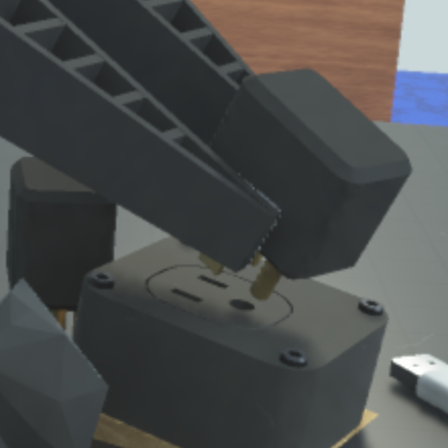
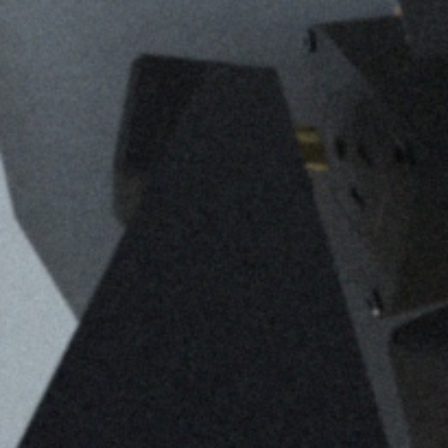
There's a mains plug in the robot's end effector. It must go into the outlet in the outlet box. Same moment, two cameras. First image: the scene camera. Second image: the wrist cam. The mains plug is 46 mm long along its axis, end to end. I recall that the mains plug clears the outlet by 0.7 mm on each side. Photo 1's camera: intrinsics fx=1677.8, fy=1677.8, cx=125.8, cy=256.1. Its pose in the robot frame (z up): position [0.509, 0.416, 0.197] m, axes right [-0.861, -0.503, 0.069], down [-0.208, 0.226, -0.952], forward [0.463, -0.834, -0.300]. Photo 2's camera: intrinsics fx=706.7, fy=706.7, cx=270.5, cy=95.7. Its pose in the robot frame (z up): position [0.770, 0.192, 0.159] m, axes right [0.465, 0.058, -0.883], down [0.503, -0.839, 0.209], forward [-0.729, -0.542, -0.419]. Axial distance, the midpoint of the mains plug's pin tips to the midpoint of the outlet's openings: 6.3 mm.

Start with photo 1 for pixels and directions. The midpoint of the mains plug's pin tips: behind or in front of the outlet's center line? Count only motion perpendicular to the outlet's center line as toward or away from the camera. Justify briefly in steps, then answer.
Photo 1: tip at [241, 277], outlet at [219, 296]
Photo 2: tip at [318, 156], outlet at [350, 163]
Let g be the gap along the axis, d the offset away from photo 1's camera, and s the offset to the right in photo 1
s ≈ 4.0 mm
In photo 1 it looks 5.2 mm out along the axis: 0.93 g + 0.37 d = 5.2
In photo 2 it looks -3.0 mm across the axis (down is positive): 0.95 d - 0.32 s = -3.0
Solving: g = 6.3 mm, d = -1.8 mm
Final answer: in front
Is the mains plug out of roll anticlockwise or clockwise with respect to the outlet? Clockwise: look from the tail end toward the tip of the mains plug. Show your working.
Across its tip, its midline runs from [219, 253] to [265, 301]
Matched to the outlet, that would run from [213, 256] to [270, 299]
So it's rolled about 15° clockwise
Final answer: clockwise
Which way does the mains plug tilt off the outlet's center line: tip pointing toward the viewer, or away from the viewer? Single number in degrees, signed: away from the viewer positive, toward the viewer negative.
12
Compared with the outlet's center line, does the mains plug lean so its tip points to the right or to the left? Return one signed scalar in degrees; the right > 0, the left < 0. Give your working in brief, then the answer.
Tip at [241, 277]
30 mm back along its center line: [299, 174]
If it were straight, that would be at [270, 152]
The difference has a component of 33.3 px to the right
At about 4.63 px/mm, that's 33.3 / 4.63 = 7.2 mm
Its tail end leans asin(7.2 / 30) = 14° that way, so its tip points to the left
Final answer: -14
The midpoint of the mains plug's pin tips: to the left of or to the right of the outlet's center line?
right
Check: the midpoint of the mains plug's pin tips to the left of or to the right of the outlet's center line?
right
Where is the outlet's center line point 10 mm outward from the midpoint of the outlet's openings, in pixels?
[228, 255]
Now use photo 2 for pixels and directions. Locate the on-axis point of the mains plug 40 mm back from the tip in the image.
[147, 139]
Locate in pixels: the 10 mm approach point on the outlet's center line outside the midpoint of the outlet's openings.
[311, 170]
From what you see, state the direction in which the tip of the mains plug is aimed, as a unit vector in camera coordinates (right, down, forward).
[0.99, 0.11, 0.12]
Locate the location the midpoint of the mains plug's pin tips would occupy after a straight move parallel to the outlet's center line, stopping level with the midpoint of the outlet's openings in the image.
[342, 151]
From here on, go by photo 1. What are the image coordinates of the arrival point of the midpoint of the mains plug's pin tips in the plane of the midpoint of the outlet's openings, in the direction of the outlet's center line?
[236, 302]
